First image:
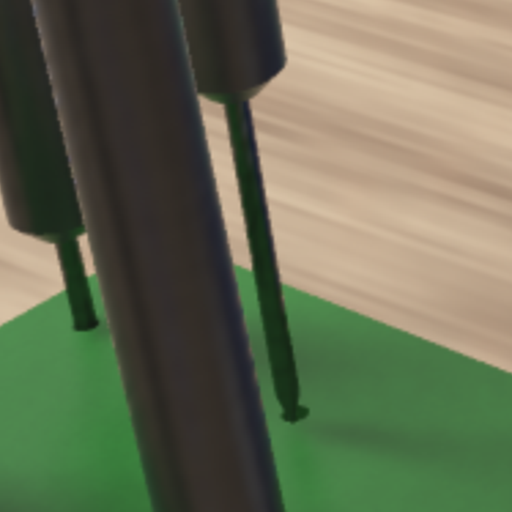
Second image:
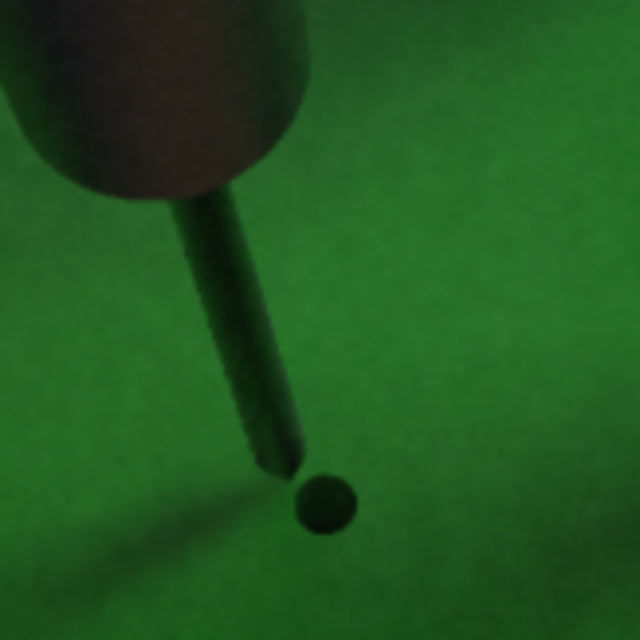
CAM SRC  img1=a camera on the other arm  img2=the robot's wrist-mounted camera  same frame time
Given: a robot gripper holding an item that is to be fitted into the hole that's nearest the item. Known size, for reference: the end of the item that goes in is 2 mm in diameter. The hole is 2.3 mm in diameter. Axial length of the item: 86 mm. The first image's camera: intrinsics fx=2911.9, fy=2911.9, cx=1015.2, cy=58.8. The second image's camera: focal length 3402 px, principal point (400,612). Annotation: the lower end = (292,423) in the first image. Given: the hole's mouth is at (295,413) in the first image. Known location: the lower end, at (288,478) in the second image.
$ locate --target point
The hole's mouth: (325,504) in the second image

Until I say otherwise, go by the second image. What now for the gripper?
Swing the item's upper end 3° right, pivoting on its lower end. Move the item 1.2 mm right and 1.1 mm towards the camera. Then push it straight in.
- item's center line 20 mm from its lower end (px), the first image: (255,210)
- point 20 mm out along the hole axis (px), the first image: (250,196)
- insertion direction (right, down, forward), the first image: [0.06, 0.89, 0.45]
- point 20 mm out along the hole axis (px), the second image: (299,284)
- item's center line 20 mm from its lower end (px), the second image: (218,252)
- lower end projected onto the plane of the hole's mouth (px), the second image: (288,479)
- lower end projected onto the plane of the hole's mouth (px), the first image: (293,425)

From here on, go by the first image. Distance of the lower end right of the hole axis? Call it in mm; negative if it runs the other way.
-0.3
